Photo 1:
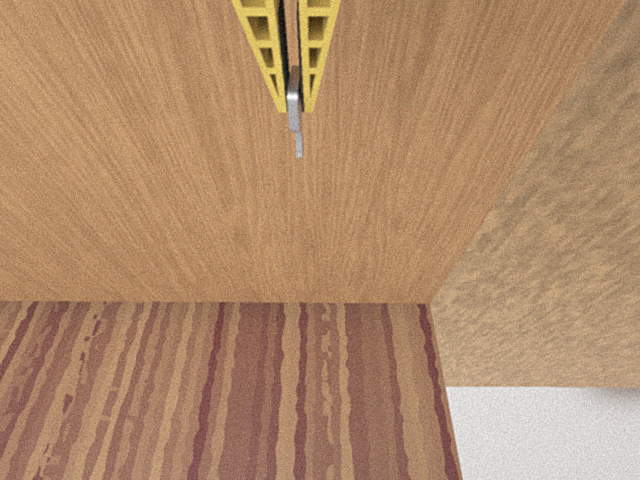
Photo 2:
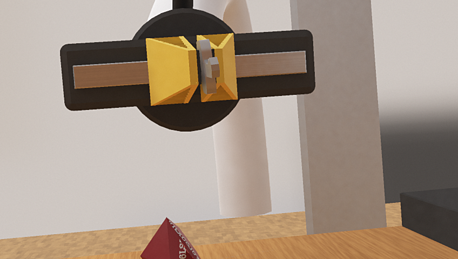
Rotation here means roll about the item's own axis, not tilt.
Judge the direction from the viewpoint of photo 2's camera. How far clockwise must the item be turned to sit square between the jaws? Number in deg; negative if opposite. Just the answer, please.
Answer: 4

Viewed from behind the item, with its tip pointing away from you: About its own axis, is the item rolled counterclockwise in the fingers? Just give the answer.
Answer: no

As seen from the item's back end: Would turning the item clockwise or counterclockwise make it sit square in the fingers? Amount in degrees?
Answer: counterclockwise, 4 degrees
